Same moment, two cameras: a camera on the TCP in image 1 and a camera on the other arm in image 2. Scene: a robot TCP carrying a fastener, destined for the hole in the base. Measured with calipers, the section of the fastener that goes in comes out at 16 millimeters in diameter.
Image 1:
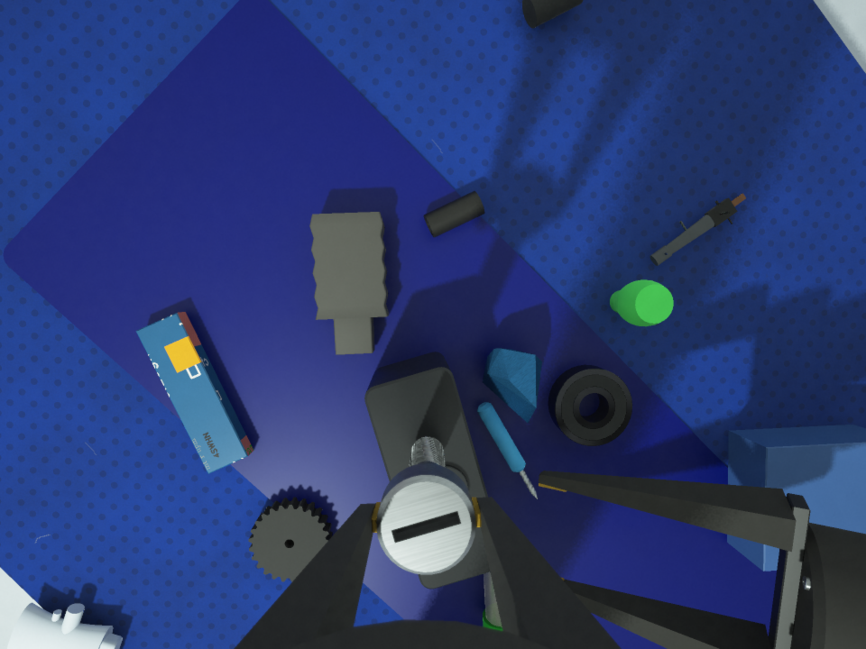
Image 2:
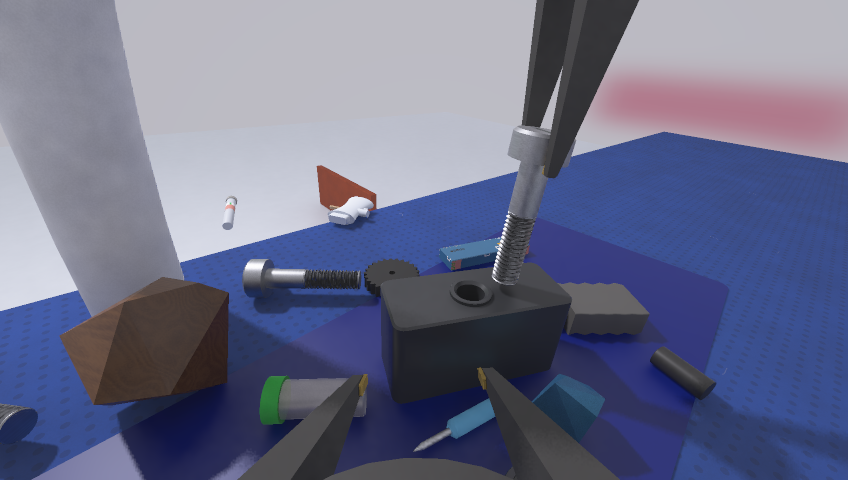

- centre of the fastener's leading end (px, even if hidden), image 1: (427, 452)
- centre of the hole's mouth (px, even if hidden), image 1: (443, 490)
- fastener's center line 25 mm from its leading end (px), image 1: (427, 467)
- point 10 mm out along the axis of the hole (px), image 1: (445, 499)
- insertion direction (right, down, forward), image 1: [-0.05, -0.08, 1.00]
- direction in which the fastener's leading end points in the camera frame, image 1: [-0.01, 0.00, 1.00]
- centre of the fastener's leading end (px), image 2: (504, 278)
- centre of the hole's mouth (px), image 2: (471, 290)
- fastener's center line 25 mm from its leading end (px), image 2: (514, 241)
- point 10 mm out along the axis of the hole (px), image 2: (473, 275)
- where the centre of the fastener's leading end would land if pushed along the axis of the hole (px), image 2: (503, 283)
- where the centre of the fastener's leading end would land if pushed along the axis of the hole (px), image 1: (427, 449)
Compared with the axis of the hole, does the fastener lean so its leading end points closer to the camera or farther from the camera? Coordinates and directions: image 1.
farther
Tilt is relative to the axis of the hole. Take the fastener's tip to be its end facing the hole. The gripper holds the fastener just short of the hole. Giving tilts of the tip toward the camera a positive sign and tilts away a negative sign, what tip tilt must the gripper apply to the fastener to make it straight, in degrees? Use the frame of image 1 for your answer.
+5°
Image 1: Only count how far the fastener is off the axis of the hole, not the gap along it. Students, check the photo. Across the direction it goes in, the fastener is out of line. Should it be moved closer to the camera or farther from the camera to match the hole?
Farther
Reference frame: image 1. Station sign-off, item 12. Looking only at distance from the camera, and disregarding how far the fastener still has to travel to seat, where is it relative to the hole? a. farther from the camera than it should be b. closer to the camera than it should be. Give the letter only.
b
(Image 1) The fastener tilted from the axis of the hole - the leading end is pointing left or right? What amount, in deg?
2° right
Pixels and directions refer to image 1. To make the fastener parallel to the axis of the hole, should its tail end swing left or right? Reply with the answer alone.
right
